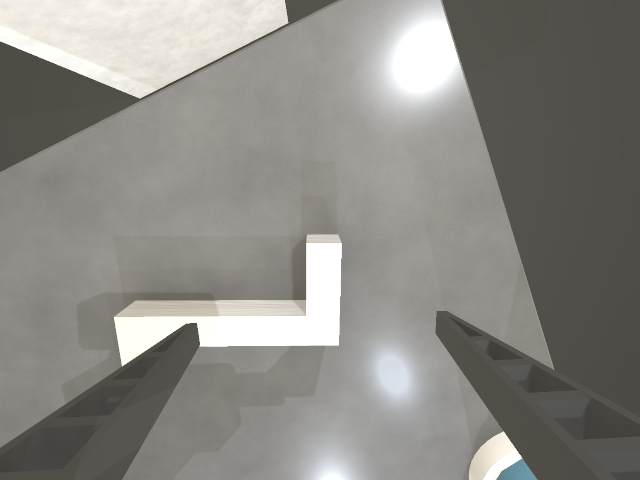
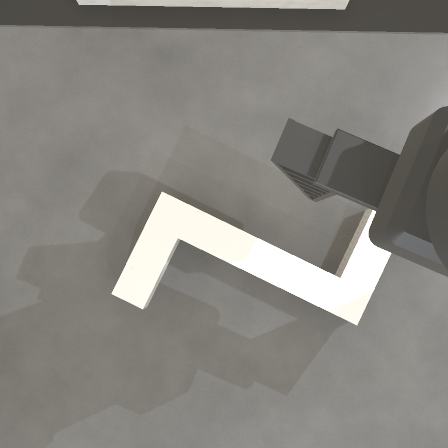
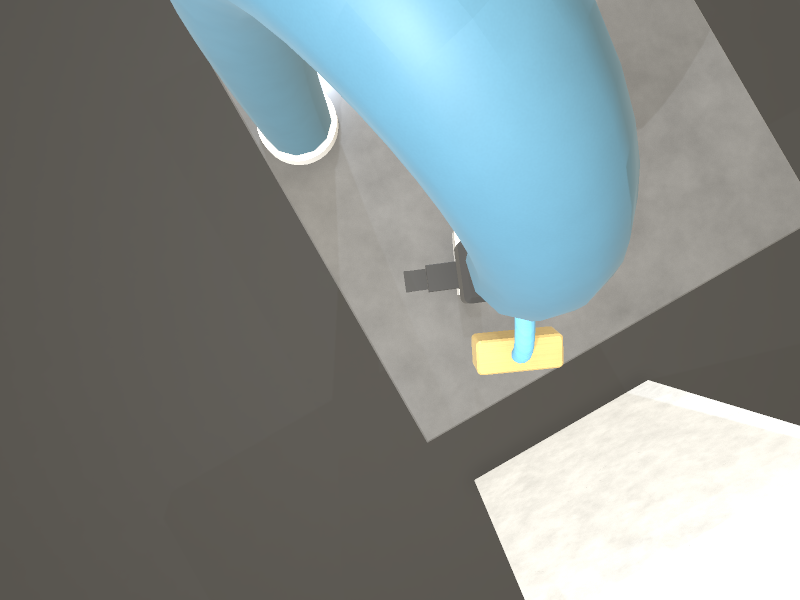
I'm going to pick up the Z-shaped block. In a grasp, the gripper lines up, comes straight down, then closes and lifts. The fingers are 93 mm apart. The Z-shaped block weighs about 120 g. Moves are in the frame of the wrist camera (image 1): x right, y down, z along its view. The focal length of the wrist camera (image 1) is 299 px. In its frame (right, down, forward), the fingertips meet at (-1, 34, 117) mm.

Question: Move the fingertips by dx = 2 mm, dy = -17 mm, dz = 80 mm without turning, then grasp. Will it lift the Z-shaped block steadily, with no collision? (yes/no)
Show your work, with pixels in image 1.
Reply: Open fingertips: (250, 269) and (391, 263)
Their height above the table: 16 mm
Way in: clear.
The fingers overlap it by 9 mm from their tips.
Width at the pads: 21 mm
Once gripped, the pads press on it head-on.
Weight: about 120 g
Center of mass: (233, 322), 75 mm horizontally from the middle of where it's gripped
The pads can hold that.
Answer: yes

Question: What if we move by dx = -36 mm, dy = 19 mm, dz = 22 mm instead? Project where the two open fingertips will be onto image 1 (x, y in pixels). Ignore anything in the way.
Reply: (140, 361) and (341, 350)

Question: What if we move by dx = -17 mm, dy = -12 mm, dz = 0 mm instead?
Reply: (154, 302) and (392, 291)

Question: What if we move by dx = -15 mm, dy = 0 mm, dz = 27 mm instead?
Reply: (190, 316) and (383, 306)

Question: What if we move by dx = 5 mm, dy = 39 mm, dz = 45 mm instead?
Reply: (242, 379) and (413, 370)

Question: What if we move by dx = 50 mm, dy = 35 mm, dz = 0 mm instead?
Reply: (326, 424) and (562, 411)

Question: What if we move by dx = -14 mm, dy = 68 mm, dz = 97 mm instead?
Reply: (234, 386) and (364, 380)

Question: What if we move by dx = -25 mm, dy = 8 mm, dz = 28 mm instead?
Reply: (169, 331) and (361, 321)
